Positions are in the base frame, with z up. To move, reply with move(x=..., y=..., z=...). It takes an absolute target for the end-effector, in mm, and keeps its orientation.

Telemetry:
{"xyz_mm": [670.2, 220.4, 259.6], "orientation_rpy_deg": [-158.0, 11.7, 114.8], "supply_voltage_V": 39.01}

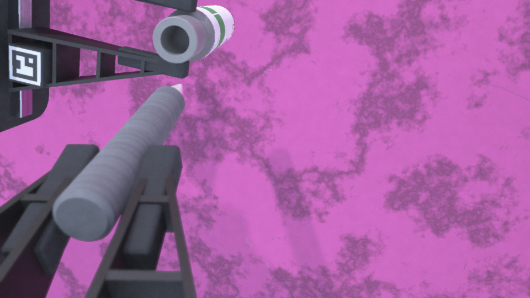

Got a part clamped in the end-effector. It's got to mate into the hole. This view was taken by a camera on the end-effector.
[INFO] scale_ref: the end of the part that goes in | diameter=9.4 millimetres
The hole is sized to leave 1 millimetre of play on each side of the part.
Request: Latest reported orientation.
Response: [-158.0, 11.7, 114.8]
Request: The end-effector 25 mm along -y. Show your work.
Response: Now at [670.2, 220.4, 259.6]
Move by [0.0, -25.0, 0.0]
x: 670.2 + 0.0 = 670.2
y: 220.4 - 25.0 = 195.4
z: 259.6 + 0.0 = 259.6
Answer: move(x=670.2, y=195.4, z=259.6)
